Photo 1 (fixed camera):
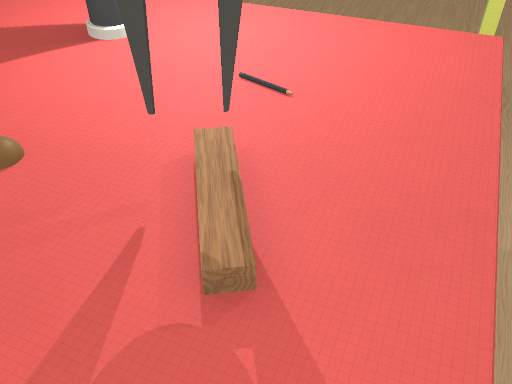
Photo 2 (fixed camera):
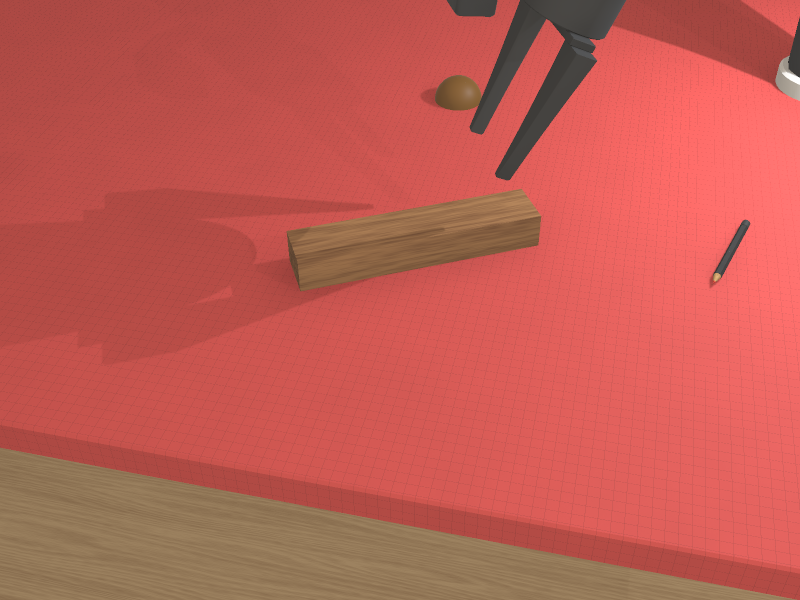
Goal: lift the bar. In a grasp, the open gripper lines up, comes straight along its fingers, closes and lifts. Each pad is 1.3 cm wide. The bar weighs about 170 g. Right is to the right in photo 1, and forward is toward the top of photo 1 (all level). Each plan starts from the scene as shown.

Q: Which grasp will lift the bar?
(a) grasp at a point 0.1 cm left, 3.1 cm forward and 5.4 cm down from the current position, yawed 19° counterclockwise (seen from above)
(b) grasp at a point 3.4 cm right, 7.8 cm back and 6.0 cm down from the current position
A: (b)

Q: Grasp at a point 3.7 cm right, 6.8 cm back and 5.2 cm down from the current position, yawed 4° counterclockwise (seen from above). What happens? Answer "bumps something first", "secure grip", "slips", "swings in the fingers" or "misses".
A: secure grip

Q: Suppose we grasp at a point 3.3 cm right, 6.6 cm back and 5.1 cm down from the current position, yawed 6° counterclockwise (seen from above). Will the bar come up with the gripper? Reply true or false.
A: true

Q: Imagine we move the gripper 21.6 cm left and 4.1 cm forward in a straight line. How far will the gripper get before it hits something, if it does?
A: All the way

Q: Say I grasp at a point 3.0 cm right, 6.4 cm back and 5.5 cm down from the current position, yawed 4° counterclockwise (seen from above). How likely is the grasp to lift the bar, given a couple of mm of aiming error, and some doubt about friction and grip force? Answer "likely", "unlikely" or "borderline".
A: likely

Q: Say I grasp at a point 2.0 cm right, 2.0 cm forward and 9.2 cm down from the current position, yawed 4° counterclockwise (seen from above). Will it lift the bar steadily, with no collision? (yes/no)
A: no

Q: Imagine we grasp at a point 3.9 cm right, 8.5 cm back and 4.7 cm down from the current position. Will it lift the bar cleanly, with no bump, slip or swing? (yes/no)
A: yes

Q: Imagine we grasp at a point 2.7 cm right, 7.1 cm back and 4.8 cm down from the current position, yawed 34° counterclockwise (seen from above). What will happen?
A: A finger hits the bar on the way in.

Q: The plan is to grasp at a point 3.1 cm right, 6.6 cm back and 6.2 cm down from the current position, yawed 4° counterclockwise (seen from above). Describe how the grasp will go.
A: It's held firmly, and lifts cleanly.

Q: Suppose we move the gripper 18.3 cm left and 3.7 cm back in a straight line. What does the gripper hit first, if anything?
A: Nothing

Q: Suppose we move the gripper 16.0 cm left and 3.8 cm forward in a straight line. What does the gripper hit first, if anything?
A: Nothing
